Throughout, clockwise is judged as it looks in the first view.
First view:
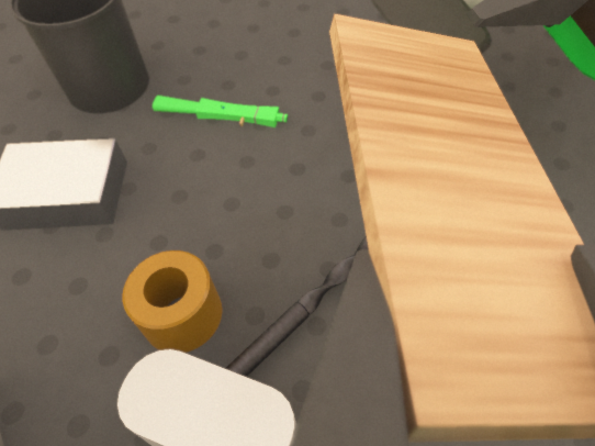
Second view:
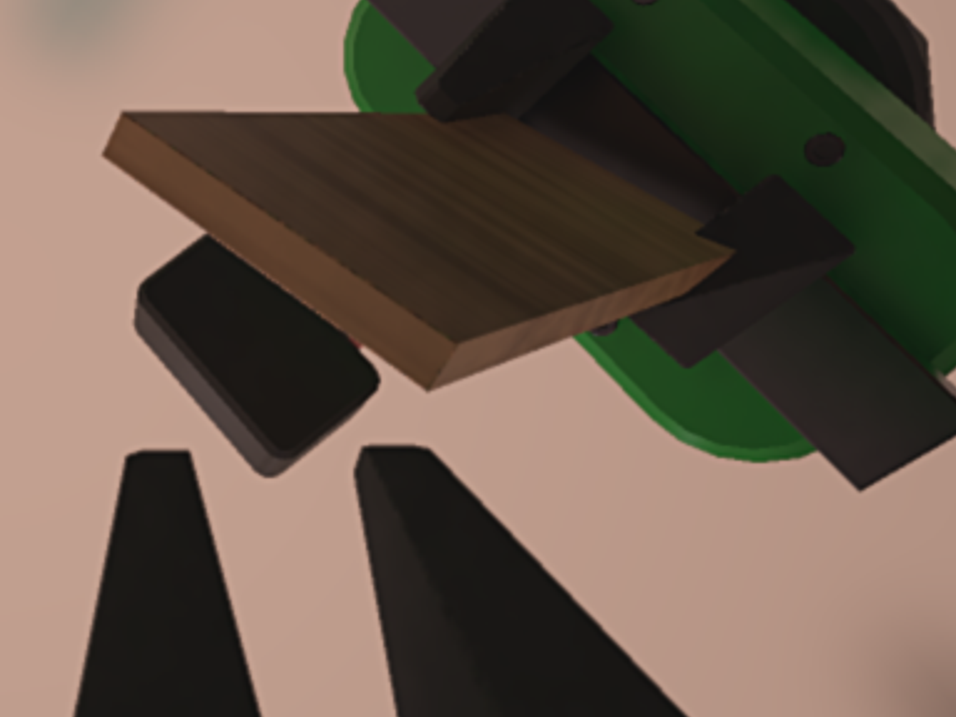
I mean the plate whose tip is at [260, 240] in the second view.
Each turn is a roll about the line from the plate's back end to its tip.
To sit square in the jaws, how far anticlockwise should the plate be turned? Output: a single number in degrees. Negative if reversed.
16
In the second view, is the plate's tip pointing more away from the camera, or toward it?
toward
